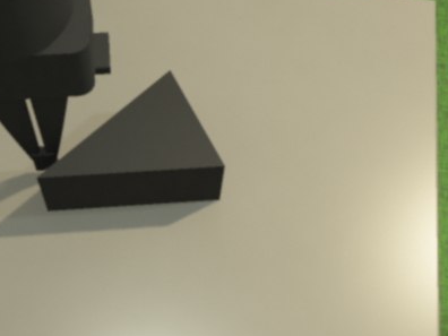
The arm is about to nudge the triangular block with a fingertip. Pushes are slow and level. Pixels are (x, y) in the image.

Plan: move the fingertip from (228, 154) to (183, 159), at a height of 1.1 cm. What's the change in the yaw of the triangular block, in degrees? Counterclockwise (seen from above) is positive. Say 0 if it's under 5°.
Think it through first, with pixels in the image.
In the image, it goes mostly left.
The center of mass is at (145, 154). Projected to the push's height, it's at (146, 163).
The push's line passes through the center of mass.
Pushing left, through the center of mass, slides it with almost no turn.
Answer: 0
